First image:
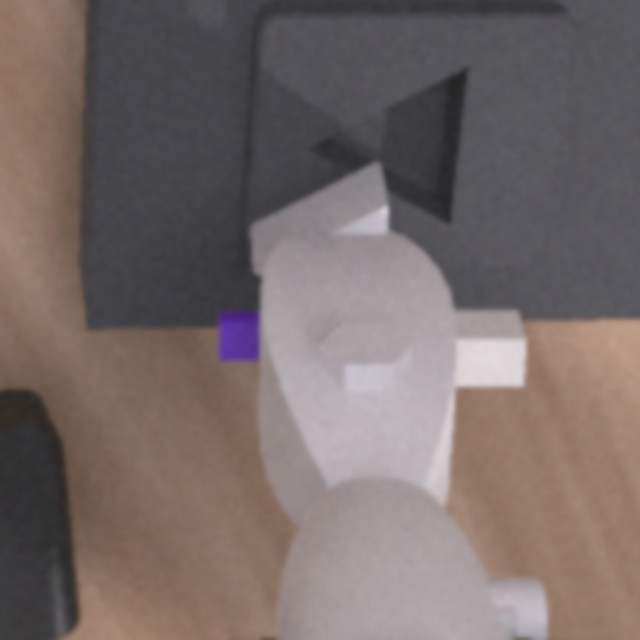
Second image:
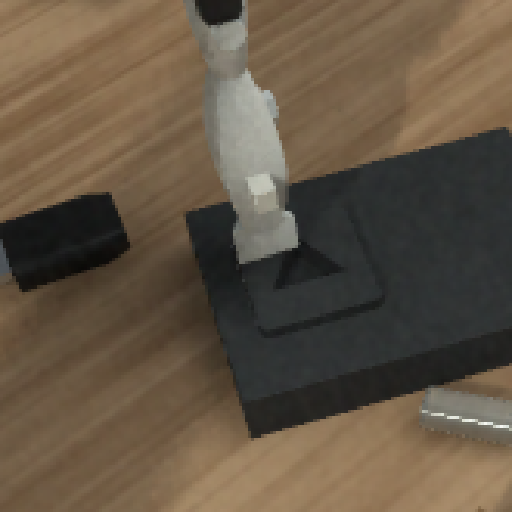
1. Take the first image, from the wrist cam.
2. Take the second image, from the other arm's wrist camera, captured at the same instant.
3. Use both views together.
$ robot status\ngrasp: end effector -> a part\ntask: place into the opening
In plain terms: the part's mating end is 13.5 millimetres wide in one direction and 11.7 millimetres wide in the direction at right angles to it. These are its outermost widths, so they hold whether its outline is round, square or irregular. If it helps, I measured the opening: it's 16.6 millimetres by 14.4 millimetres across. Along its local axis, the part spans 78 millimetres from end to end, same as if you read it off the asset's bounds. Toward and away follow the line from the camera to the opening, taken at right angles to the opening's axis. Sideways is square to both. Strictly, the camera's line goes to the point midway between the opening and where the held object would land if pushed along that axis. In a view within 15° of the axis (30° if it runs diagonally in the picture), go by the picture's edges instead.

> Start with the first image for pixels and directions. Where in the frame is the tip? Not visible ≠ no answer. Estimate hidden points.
[334, 223]
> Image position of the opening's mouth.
[408, 147]
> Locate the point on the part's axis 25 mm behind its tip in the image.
[354, 370]
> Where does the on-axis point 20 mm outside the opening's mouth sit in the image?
[458, 254]
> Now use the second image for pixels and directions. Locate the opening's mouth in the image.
[304, 264]
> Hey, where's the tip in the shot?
[264, 245]
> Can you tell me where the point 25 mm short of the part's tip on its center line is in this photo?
[245, 150]
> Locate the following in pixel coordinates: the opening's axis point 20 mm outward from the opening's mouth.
[293, 197]
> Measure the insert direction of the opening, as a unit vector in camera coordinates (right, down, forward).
[0.10, 0.61, 0.79]
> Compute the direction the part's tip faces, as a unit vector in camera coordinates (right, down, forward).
[0.12, 0.69, 0.71]
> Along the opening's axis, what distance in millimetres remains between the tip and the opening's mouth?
2 mm
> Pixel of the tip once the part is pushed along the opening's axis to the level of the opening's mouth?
[265, 251]
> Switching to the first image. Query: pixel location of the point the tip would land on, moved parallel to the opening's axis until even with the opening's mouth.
[331, 213]
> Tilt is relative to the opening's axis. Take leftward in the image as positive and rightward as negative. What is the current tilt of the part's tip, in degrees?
-6°
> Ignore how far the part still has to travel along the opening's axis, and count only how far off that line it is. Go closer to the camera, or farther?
Closer.
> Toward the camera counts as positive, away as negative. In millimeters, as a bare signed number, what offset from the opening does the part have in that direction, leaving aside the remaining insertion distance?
-3
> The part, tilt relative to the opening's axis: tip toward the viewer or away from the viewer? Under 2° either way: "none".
Away
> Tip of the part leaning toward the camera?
No
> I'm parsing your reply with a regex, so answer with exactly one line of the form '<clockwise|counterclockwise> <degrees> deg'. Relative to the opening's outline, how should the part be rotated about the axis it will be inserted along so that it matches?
clockwise 3 deg
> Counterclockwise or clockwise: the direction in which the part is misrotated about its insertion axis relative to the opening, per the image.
counterclockwise
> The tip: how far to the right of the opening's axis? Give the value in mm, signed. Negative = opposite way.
-9
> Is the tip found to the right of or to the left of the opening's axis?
Left
